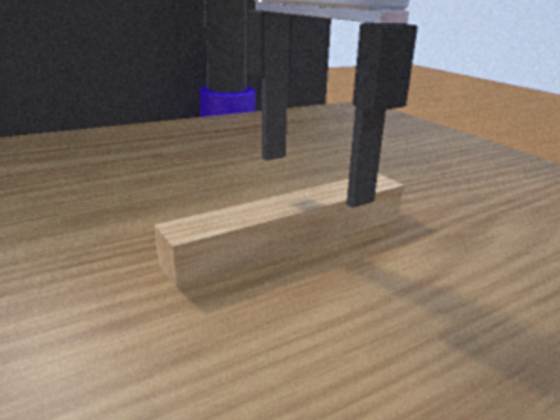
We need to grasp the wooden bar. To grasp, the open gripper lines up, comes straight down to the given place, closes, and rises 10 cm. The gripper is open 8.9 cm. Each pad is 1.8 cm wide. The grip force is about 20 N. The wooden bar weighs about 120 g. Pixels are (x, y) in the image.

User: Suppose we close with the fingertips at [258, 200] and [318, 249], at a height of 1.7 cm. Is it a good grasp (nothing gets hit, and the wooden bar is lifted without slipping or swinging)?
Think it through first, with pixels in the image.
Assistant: Way in: clear.
The fingers overlap it by 1.4 cm from their tips.
Width at the pads: 3.3 cm
Once gripped, the pads press on it head-on.
Weight: about 120 g
Center of mass: [292, 221], 0.7 cm horizontally from the middle of where it's gripped
The pads can hold that.
Answer: Yes.
